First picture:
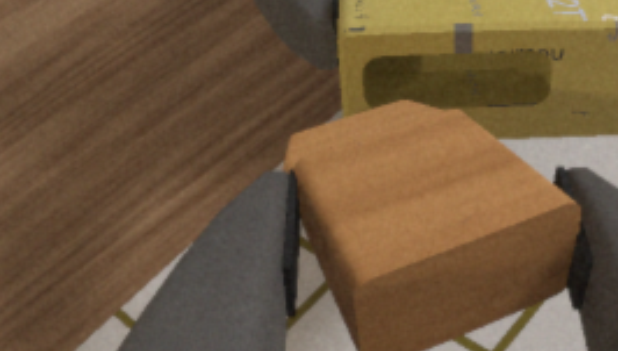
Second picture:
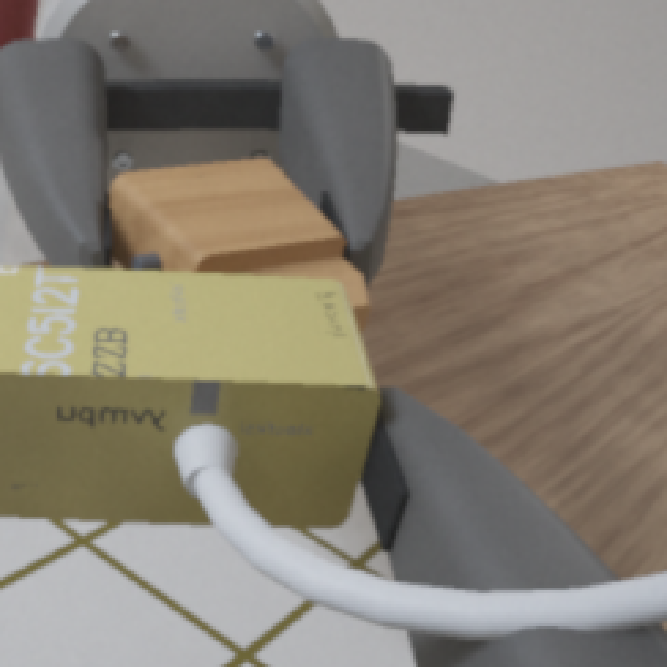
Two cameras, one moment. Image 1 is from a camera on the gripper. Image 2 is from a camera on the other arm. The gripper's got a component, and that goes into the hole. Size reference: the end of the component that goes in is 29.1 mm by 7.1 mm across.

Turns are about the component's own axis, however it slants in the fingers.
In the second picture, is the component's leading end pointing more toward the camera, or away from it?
Toward
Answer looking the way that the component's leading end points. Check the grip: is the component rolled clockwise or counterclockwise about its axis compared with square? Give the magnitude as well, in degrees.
5 degrees counterclockwise
